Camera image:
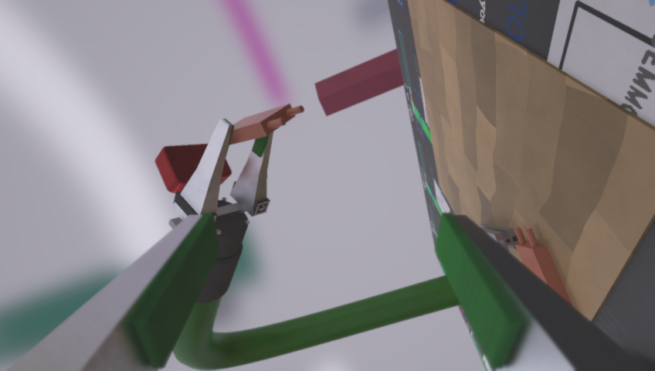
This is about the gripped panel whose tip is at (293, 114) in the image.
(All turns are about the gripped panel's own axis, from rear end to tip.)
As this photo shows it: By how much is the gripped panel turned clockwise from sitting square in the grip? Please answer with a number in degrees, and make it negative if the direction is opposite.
-23
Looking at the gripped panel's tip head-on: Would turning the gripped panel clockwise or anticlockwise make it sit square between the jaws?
Clockwise
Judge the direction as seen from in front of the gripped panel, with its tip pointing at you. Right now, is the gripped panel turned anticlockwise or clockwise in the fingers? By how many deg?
Anticlockwise, 23°
